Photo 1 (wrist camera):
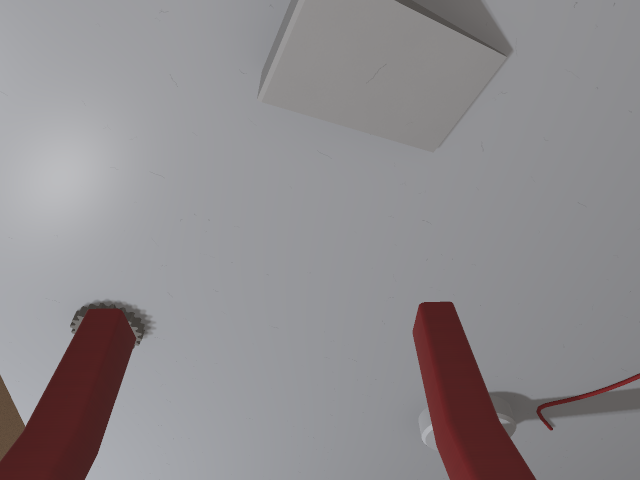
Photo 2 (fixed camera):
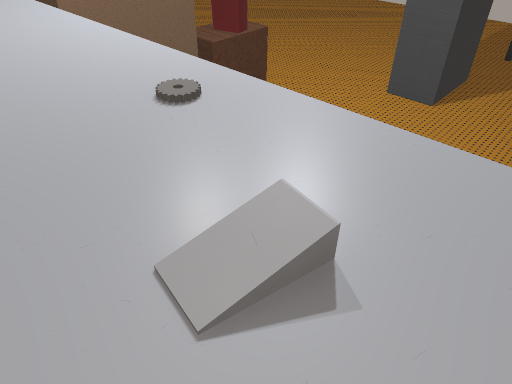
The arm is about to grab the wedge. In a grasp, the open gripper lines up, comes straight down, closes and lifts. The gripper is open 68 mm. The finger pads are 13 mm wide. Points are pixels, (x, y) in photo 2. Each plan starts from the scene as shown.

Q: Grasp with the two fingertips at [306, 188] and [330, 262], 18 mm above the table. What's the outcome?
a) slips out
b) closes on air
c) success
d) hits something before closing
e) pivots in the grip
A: a

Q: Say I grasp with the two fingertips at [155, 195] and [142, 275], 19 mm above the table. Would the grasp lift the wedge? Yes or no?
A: No
